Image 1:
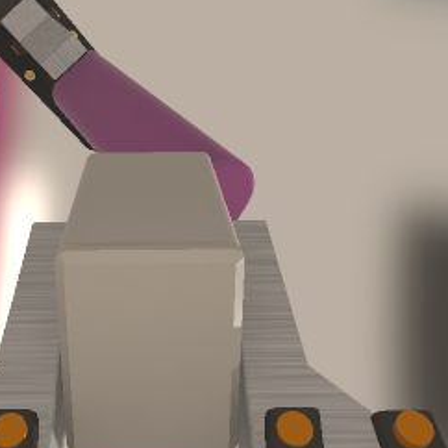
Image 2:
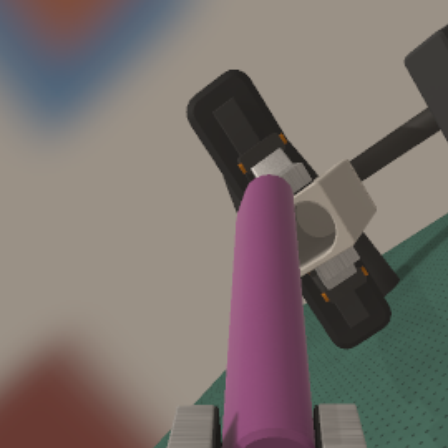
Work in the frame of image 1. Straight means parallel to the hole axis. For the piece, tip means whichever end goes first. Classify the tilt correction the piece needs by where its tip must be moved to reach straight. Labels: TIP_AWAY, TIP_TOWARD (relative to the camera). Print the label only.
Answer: TIP_TOWARD
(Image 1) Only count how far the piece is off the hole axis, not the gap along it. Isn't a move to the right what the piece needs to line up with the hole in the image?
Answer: No
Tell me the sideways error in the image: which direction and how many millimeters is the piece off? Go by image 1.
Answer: Right, 14.8 mm
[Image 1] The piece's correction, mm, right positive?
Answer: -14.8 mm
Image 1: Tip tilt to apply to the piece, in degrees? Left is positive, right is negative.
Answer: +21°
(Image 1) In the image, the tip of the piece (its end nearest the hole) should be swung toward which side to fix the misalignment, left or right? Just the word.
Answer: left
